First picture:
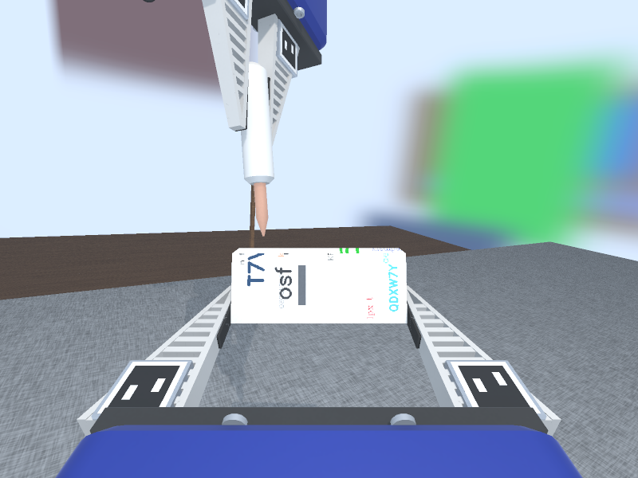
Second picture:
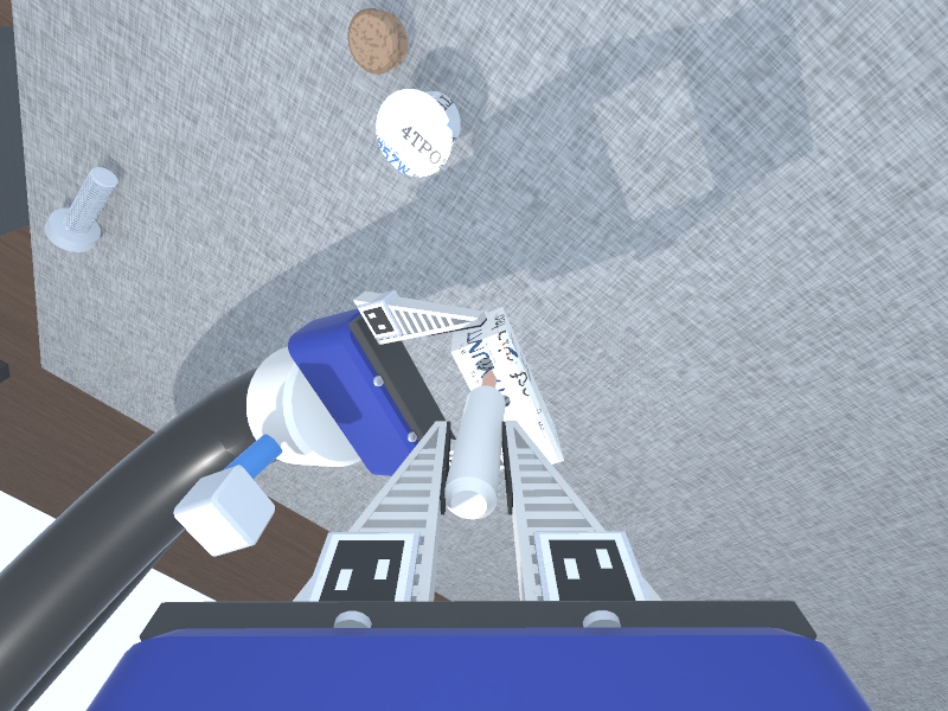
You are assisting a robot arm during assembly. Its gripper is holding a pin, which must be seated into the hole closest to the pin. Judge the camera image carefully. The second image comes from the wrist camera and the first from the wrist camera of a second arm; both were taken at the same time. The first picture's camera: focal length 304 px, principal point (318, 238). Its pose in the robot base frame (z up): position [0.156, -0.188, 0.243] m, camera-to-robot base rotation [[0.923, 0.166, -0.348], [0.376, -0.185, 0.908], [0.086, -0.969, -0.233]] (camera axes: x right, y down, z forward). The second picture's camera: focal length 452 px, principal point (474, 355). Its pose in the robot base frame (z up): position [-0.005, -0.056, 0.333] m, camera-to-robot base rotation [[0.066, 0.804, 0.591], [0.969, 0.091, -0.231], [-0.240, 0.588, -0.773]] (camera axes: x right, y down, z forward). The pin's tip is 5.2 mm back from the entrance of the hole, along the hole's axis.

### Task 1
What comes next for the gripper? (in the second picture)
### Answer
Swing the pin's tail end 6 degrees to the right and 2 degrees further from the camera, pivoting on its tip. Shift the pin 2 mm to the left and 1 mm further from the camera. Then push it straight in.
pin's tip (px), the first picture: (263, 236)
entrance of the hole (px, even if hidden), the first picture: (262, 248)
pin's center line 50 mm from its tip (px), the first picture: (254, 109)
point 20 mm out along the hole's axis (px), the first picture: (262, 198)
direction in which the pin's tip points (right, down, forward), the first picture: [0.07, 1.00, 0.02]
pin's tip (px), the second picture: (491, 370)
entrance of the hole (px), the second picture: (485, 365)
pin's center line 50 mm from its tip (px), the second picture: (476, 457)
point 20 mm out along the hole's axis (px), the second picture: (486, 393)
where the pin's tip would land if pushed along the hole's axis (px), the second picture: (490, 363)
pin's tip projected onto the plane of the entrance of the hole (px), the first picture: (263, 249)
